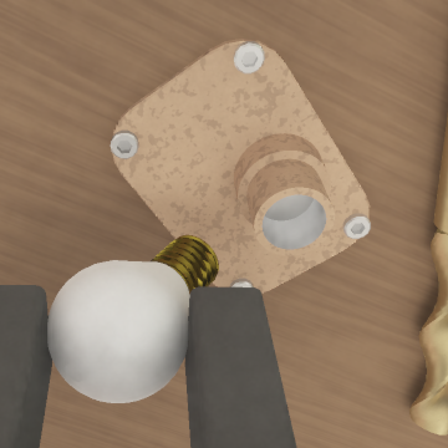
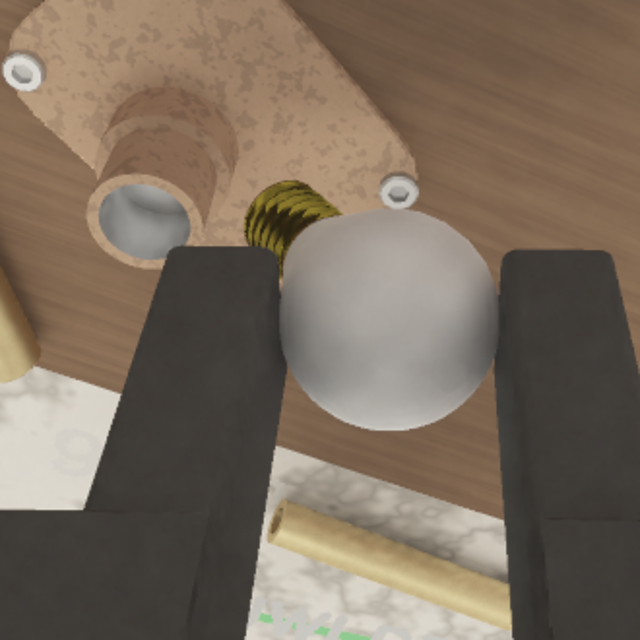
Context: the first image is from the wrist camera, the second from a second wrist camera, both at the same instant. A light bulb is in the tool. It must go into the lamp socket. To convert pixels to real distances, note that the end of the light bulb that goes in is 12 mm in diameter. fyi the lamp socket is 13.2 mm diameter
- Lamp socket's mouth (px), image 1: [294, 222]
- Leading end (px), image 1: [195, 258]
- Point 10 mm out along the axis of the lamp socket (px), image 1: [302, 249]
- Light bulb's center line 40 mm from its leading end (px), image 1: [74, 372]
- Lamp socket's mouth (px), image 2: [144, 223]
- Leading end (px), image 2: [280, 218]
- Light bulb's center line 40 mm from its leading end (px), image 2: [452, 377]
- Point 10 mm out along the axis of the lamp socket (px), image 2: [129, 265]
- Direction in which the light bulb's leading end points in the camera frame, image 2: [-0.54, -0.48, 0.69]
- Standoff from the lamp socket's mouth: 6.0 mm
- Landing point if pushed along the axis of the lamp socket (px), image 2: [285, 193]
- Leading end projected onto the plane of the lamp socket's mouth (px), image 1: [193, 243]
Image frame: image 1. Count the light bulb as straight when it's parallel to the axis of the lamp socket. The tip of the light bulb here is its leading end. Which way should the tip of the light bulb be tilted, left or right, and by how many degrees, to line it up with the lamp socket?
Left, 34 degrees
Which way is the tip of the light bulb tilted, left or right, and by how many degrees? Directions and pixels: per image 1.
Right, 34 degrees
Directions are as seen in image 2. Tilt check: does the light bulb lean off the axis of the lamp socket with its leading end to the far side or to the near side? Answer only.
Far side
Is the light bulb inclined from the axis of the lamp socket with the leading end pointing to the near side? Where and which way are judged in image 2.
No
